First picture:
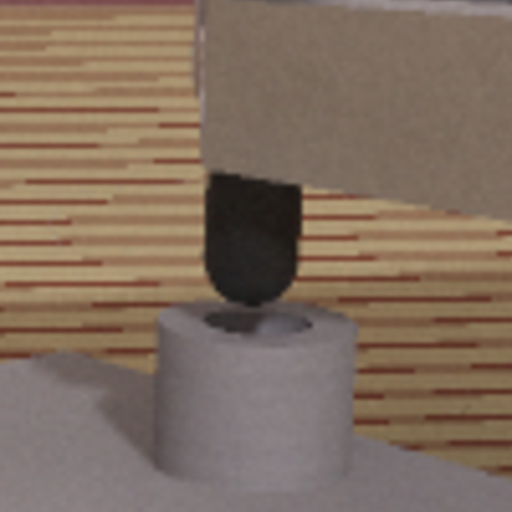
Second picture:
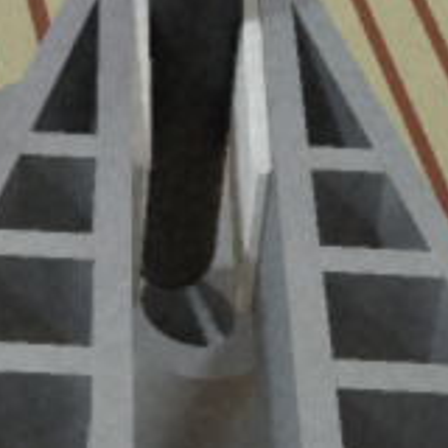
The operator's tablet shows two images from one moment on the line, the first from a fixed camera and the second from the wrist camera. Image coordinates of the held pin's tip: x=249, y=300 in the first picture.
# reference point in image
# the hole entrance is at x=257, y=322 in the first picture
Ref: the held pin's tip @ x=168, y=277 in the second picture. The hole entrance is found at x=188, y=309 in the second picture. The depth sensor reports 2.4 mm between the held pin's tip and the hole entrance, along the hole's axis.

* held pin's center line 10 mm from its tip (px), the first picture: x=254, y=190
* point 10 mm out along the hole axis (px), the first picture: x=263, y=203
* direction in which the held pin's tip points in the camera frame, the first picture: [-0.05, 0.87, 0.48]
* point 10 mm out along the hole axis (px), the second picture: x=220, y=230
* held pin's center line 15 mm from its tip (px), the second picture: x=181, y=148
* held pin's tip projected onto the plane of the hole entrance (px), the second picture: x=161, y=296
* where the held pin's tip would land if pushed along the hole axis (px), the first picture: x=248, y=329
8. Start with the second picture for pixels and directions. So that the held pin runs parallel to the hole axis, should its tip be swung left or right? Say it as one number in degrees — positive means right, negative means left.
-12
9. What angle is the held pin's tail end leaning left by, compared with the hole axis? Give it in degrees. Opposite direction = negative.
12
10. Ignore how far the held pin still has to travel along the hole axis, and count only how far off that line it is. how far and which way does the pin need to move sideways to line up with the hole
3 mm right
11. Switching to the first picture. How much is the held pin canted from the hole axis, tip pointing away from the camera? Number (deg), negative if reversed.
12
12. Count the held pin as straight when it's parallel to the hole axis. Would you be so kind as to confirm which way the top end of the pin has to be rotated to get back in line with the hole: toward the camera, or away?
Away
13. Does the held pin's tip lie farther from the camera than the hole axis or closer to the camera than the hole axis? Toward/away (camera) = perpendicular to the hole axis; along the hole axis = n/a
closer
